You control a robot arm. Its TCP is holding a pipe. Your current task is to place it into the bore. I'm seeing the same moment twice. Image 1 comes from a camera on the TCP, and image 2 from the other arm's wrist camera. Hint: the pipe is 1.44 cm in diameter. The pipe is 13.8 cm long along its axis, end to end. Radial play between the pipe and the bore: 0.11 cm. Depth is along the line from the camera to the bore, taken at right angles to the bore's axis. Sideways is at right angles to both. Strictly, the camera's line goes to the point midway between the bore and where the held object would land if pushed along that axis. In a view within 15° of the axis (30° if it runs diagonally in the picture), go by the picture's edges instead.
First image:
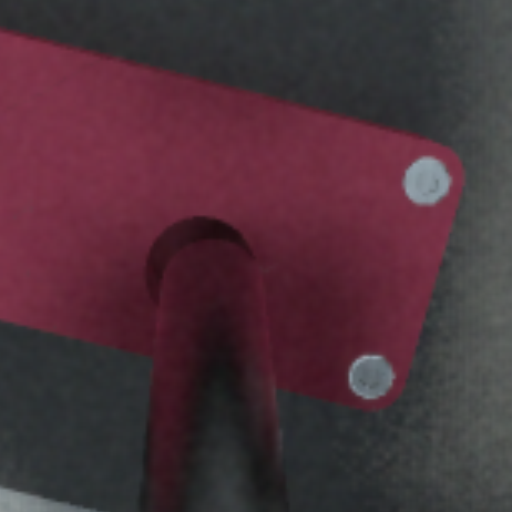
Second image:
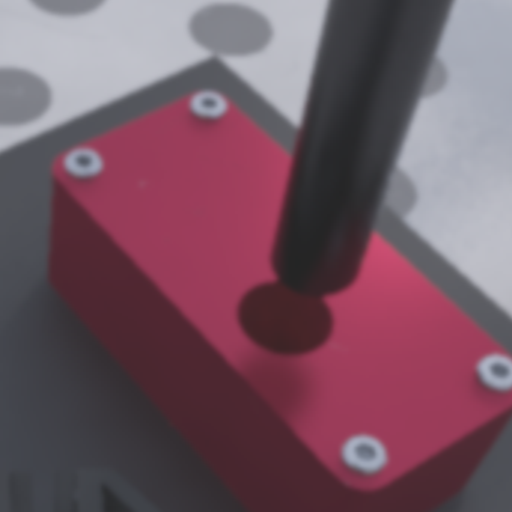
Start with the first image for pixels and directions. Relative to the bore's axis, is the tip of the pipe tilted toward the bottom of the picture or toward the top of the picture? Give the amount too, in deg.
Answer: 7 degrees up
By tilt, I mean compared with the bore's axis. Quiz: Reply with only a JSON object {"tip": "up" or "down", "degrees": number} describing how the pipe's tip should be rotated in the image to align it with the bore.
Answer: {"tip": "down", "degrees": 7}
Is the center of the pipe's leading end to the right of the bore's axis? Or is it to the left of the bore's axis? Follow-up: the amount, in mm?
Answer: 1.9 mm right
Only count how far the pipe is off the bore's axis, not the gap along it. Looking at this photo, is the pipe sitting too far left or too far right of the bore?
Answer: It's sitting too far right.
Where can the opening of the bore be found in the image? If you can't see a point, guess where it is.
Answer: [200, 273]
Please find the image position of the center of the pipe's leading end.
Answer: [212, 289]
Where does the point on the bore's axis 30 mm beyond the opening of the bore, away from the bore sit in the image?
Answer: [196, 303]
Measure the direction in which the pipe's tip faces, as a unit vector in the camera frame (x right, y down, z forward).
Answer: [0.02, -0.42, 0.91]
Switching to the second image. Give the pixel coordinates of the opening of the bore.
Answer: [285, 317]
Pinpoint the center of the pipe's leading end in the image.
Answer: [315, 259]
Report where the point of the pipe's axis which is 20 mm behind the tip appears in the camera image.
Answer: [340, 174]
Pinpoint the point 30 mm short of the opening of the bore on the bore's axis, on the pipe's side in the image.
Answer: [328, 187]
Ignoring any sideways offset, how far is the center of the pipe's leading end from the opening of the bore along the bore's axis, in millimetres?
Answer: 15.9 mm
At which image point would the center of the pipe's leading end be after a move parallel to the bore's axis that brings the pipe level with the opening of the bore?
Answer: [293, 324]
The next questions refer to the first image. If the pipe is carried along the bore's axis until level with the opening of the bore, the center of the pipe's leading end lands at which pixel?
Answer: [213, 274]
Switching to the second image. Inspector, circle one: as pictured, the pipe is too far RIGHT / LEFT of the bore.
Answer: Right
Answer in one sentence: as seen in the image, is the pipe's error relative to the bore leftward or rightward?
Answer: Its error is rightward.
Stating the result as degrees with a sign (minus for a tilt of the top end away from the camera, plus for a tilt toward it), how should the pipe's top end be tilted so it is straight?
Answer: -7°
